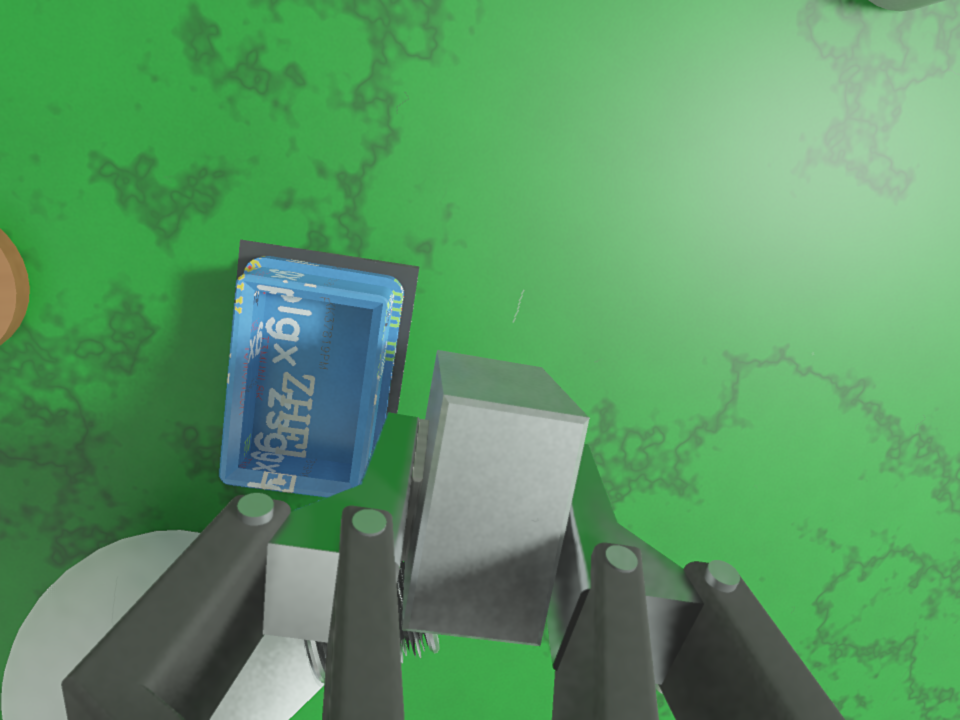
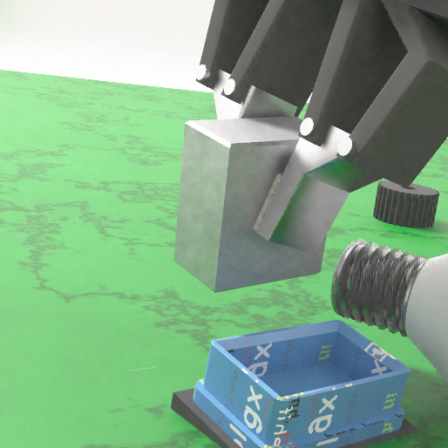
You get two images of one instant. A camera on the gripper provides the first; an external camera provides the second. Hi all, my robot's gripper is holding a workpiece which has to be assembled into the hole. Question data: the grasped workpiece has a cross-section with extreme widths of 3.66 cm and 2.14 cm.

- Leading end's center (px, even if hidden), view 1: [473, 444]
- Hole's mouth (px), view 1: [302, 393]
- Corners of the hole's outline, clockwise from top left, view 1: [252, 292], [372, 310], [348, 486], [235, 471]
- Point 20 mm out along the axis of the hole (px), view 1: [280, 425]
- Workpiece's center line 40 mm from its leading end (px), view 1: [493, 525]
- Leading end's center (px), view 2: [248, 268]
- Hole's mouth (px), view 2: [313, 355]
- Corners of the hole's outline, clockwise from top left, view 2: [226, 344], [339, 325], [396, 365], [282, 391]
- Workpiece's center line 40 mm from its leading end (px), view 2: [265, 132]
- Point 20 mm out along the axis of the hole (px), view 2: [330, 286]
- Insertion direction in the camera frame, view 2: [-0.22, 0.88, 0.42]
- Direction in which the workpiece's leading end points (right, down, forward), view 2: [-0.15, 0.87, 0.46]
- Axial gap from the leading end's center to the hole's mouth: 8.1 mm
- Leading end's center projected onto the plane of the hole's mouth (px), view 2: [243, 294]
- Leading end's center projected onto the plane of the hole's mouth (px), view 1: [471, 430]

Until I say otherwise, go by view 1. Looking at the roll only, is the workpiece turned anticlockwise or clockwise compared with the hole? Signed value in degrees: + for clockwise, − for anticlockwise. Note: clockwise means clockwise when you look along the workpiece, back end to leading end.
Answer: 1

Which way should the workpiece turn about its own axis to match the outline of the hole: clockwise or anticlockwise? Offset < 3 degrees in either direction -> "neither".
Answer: neither

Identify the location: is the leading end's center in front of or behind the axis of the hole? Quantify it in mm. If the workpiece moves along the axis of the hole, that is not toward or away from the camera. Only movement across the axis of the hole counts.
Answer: Behind, 0.3 mm

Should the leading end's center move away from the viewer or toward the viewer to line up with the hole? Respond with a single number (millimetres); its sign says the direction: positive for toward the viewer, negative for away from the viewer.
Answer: 0.3

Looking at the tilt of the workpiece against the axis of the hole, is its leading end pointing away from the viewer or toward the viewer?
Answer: Away
